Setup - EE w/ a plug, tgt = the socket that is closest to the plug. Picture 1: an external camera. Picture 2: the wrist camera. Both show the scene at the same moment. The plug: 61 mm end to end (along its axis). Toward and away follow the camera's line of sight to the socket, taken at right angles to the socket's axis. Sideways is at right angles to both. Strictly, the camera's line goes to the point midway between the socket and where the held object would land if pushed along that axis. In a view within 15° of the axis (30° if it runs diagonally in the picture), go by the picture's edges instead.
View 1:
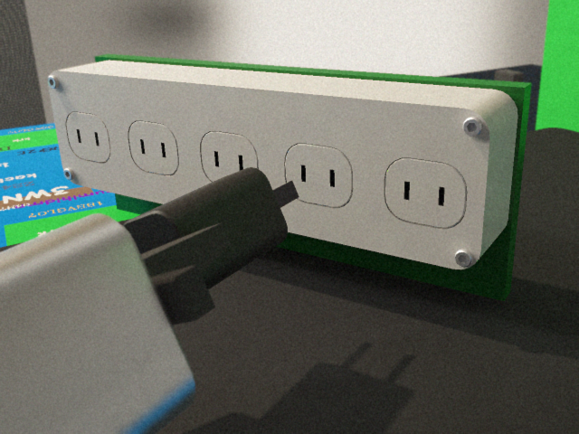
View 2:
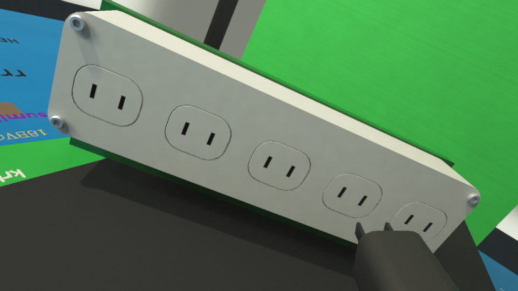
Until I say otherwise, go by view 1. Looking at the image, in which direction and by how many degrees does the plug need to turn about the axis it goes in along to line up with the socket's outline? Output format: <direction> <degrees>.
clockwise 25
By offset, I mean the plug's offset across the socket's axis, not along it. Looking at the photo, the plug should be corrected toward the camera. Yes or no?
No
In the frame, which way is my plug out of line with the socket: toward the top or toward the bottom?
top
